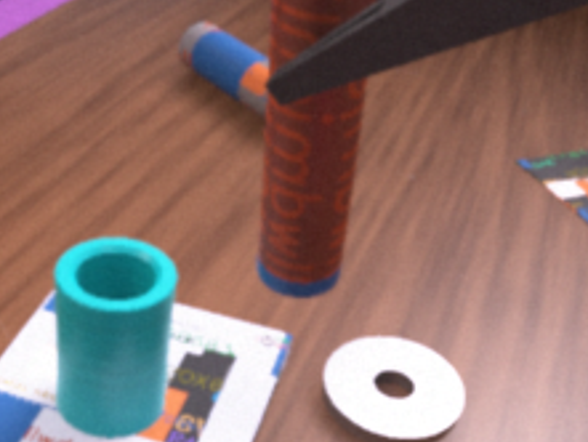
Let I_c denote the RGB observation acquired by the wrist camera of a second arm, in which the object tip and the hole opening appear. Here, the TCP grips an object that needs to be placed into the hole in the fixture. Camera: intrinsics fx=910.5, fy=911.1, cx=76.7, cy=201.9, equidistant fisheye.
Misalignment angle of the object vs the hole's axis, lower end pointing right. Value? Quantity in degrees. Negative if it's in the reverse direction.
4

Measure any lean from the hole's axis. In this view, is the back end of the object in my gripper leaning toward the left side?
Yes

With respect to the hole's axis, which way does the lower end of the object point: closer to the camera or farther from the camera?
farther

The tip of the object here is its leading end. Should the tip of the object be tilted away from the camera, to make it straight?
No

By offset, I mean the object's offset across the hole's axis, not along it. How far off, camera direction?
9 mm too close to the camera.

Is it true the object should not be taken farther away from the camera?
No

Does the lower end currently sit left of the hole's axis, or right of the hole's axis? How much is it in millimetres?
right, 37 mm

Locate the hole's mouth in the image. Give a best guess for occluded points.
(115, 271)

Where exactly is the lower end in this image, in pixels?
(298, 268)

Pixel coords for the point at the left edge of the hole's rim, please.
(75, 267)

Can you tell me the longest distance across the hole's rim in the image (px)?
82 px

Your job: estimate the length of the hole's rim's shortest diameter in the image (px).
49 px

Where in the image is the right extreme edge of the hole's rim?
(156, 276)

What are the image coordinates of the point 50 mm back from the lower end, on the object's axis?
(320, 39)

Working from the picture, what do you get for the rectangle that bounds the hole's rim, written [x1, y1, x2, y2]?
[74, 247, 156, 297]

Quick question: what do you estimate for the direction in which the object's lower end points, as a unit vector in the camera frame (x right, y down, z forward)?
[0.08, 0.77, 0.63]

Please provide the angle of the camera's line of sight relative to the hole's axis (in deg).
53 deg

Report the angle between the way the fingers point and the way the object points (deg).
47 deg

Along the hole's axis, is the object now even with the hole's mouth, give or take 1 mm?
no

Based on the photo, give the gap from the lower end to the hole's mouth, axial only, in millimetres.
13 mm

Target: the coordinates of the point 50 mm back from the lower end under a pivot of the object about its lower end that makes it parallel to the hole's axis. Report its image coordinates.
(337, 23)

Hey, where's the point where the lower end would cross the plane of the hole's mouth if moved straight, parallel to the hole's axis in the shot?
(289, 318)

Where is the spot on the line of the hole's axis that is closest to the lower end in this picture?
(117, 222)

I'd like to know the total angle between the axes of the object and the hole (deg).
8 deg
